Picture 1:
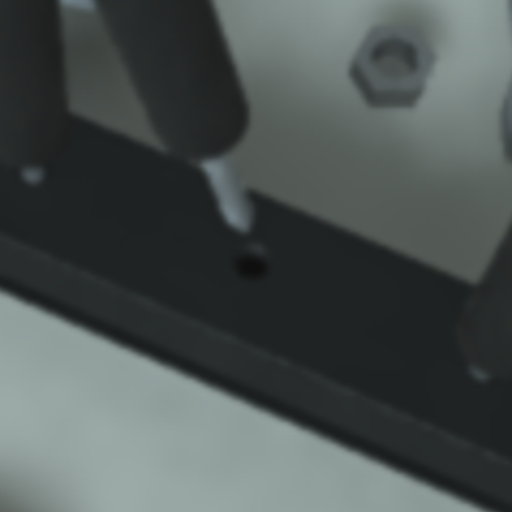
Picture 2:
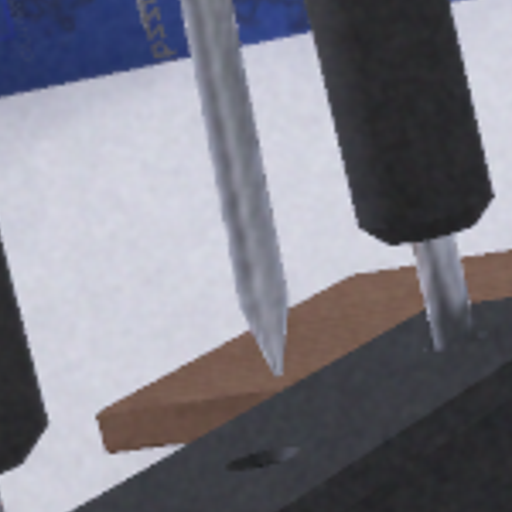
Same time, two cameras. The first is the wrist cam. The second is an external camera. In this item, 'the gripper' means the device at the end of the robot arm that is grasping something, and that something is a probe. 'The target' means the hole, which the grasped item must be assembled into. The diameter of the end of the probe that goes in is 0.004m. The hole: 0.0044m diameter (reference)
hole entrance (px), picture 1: (252, 262)
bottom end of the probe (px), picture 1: (246, 230)
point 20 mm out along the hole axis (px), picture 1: (262, 209)
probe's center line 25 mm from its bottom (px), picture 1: (216, 155)
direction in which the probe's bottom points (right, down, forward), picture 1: [0.22, 0.44, 0.87]
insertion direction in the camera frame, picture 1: [0.00, 0.43, 0.90]
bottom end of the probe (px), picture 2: (278, 376)
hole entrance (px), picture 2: (262, 459)
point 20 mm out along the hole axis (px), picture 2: (201, 214)
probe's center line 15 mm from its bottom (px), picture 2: (242, 190)
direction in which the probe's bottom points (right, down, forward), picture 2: [0.20, 0.98, -0.06]
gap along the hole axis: 6.0 mm
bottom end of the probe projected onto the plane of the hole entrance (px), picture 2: (295, 448)
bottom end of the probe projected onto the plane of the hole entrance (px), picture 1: (244, 246)
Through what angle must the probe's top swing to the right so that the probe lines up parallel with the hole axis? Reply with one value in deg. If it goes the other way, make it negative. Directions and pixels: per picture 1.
13
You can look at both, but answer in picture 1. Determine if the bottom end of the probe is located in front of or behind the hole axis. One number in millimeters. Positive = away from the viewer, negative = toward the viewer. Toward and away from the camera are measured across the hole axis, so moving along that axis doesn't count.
2.4
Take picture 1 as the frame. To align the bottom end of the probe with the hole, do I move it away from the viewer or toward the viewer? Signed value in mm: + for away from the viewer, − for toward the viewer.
-2.4
